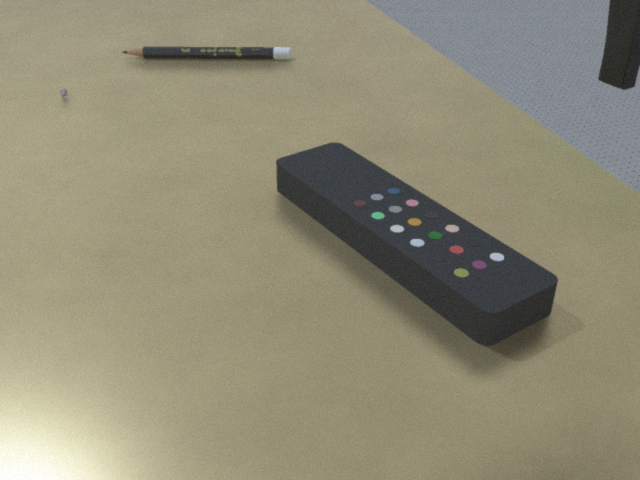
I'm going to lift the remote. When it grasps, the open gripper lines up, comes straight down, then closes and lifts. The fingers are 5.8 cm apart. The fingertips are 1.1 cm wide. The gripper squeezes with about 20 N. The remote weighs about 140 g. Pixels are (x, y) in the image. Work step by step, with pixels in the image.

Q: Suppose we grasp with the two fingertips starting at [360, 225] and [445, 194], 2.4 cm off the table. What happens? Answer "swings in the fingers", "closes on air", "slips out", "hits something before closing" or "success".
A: Way in: clear.
Between the pads: nothing. They close 0.4 cm short of it.
Answer: closes on air
